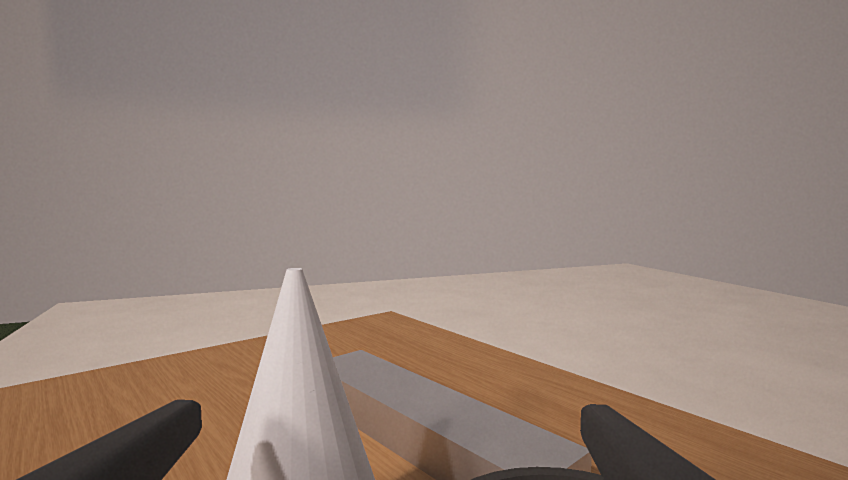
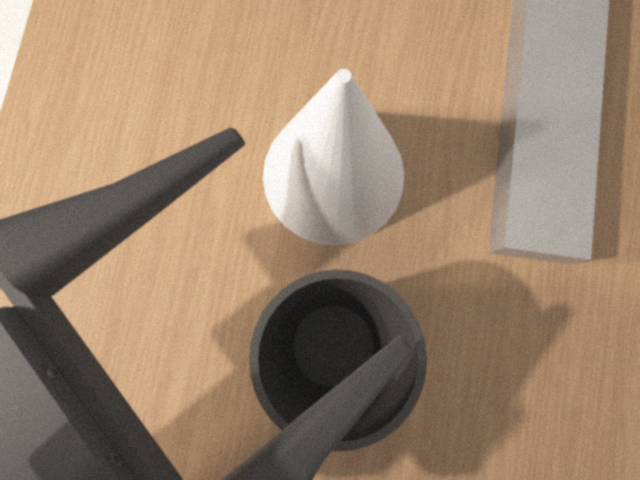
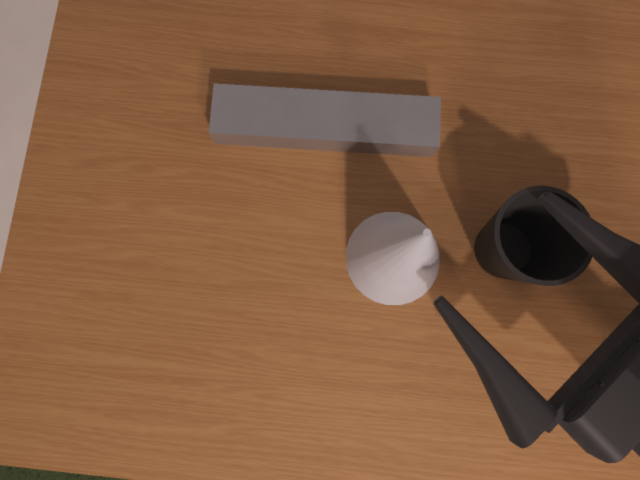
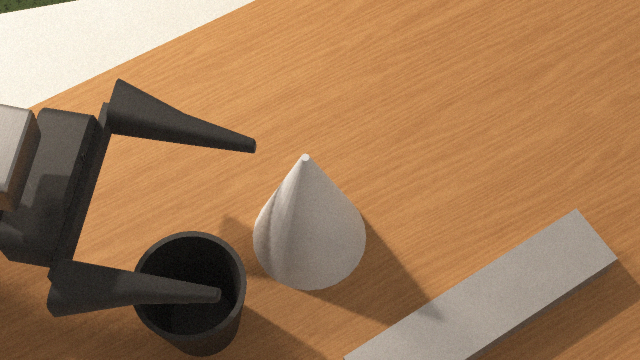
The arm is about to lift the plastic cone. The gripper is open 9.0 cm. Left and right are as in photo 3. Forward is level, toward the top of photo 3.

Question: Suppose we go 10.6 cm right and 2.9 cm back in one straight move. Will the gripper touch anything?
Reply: No
